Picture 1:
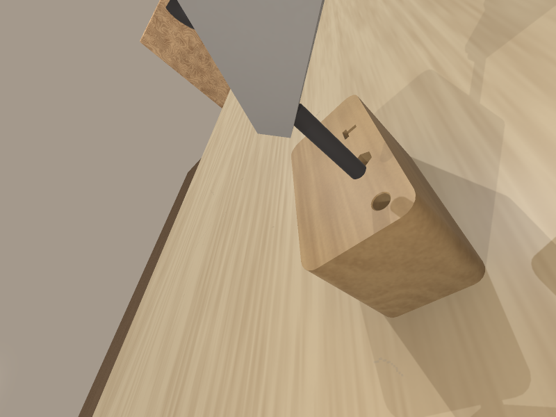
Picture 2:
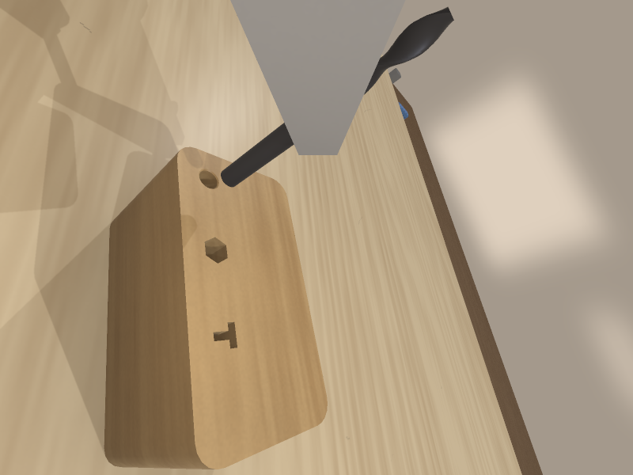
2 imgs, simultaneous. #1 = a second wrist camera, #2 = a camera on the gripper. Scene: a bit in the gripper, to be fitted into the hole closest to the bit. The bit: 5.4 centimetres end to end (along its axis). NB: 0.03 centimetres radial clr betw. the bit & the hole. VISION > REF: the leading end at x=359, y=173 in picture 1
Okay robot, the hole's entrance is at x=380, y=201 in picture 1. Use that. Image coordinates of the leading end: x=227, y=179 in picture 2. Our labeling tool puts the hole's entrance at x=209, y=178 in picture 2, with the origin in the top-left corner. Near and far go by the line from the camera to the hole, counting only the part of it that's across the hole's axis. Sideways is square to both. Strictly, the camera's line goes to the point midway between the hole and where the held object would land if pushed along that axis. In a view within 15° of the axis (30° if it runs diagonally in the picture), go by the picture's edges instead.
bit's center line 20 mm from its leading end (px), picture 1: x=306, y=122
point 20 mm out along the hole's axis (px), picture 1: x=331, y=156
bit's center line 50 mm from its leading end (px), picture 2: x=426, y=31
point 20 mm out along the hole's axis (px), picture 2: x=259, y=135
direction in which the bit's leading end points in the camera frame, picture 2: [-0.76, 0.34, 0.55]
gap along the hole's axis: 8 mm
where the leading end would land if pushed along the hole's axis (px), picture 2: x=209, y=194
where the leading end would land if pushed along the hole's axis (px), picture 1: x=376, y=189
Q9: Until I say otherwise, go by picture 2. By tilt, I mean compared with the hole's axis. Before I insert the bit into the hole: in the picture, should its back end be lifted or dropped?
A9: Lifted
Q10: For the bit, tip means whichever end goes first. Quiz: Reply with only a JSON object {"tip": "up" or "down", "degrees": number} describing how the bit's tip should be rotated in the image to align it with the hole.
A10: {"tip": "down", "degrees": 1.9}
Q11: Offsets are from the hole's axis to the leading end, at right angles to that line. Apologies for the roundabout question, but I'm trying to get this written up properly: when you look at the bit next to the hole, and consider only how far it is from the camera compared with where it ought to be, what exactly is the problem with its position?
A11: It's too close to the camera
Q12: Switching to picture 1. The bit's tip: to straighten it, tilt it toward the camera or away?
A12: Away, by 2.3°.
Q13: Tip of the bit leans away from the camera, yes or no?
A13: No
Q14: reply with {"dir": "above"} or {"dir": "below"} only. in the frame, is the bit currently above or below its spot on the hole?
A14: {"dir": "above"}
